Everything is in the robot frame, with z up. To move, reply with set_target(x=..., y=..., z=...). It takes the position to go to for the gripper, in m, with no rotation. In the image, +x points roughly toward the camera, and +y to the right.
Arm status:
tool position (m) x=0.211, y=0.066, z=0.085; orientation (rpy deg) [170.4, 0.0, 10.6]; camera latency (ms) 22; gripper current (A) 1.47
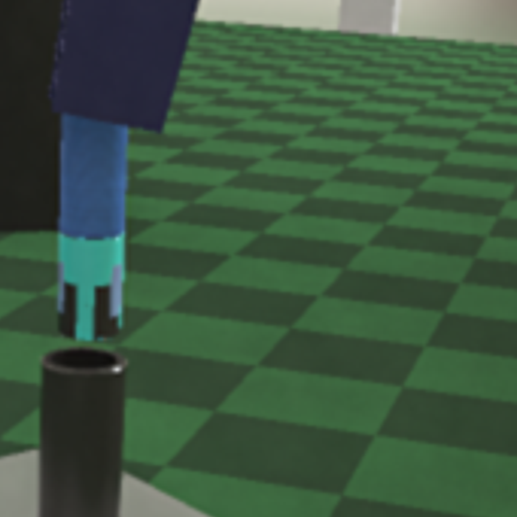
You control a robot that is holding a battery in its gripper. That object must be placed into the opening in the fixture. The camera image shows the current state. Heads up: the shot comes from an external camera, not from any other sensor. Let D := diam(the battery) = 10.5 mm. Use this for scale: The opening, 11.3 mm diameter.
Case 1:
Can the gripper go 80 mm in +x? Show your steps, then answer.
Now at x=0.211, y=0.066, z=0.085
Move by x=0.080, y=0.000, z=0.000
x: 0.211 + 0.080 = 0.291
y: 0.066 + 0.000 = 0.066
z: 0.085 + 0.000 = 0.085
Final answer: set_target(x=0.291, y=0.066, z=0.085)
